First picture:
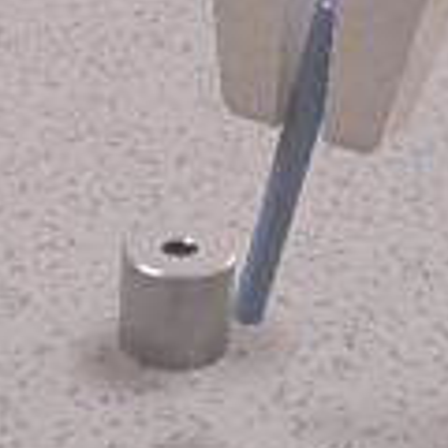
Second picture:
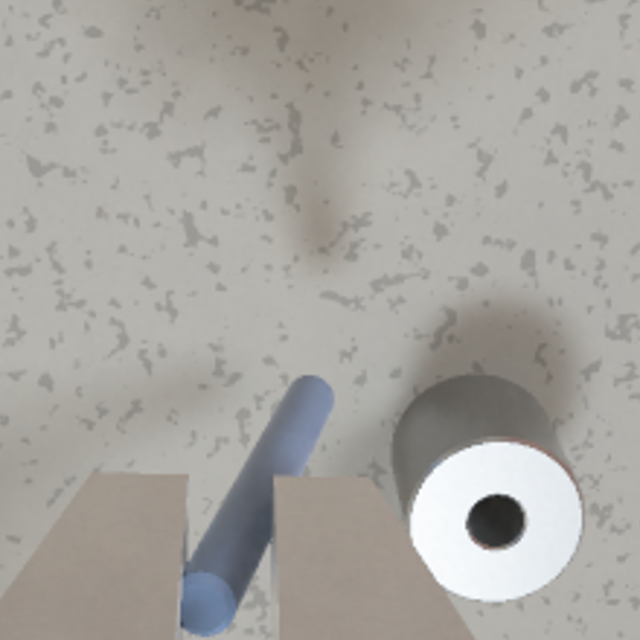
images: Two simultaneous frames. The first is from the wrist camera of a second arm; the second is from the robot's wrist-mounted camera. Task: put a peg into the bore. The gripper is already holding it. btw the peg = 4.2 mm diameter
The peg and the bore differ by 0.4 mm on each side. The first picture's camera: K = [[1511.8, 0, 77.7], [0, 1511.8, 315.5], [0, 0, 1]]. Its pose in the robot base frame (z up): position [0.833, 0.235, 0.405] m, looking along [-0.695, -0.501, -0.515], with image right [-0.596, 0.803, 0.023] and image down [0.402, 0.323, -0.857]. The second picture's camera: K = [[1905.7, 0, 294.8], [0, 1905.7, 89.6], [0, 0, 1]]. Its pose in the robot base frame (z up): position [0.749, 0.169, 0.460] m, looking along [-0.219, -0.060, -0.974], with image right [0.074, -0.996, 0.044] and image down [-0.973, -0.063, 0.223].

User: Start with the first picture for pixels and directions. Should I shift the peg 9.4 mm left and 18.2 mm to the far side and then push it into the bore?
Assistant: No. Swing the peg's back end 8.0 deg left and 10.0 deg to the far side, pivoting on its tip. Then make that move, and push it straight in.
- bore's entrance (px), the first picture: (179,247)
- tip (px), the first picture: (246,316)
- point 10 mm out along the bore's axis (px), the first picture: (183,181)
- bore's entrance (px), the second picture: (496,522)
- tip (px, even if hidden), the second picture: (310,397)
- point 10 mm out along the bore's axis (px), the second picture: (514,576)
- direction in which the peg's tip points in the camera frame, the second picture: [0.16, -0.13, 0.98]
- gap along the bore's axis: 0.5 mm
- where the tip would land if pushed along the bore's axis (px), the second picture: (310,395)
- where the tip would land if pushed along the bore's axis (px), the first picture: (245,320)
